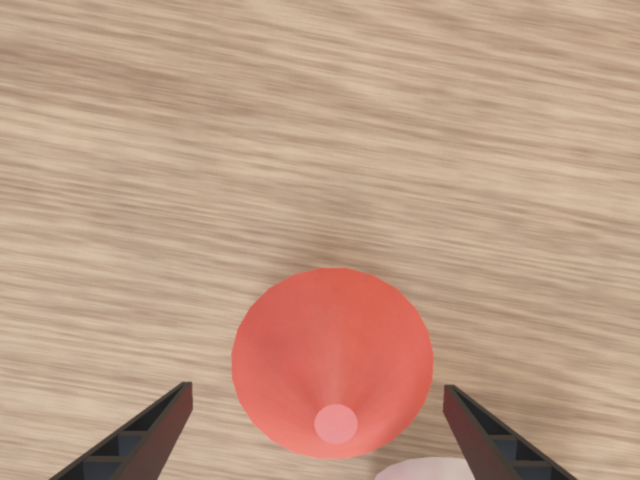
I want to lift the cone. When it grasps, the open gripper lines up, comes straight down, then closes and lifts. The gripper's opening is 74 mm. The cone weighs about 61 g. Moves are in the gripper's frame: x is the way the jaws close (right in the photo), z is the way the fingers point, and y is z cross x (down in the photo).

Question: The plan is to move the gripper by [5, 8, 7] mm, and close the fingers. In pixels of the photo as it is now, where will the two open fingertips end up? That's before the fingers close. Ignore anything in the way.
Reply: [217, 406] and [450, 408]

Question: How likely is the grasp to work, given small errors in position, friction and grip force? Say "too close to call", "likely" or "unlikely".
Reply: unlikely
